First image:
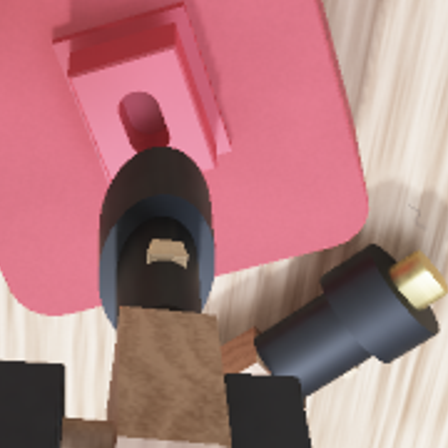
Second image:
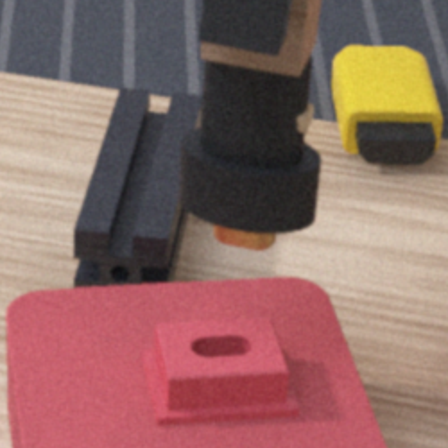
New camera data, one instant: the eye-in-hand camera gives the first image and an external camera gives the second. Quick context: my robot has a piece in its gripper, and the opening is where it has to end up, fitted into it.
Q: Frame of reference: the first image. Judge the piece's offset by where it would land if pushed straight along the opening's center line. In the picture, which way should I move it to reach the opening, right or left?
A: left
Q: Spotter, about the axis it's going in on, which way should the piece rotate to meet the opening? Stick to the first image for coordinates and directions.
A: Counterclockwise
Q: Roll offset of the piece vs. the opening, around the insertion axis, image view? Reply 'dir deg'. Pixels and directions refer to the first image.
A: cw 25.3
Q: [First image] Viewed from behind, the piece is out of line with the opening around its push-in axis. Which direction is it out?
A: Clockwise
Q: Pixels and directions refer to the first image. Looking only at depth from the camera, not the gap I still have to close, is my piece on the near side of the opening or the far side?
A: It's on the near side.
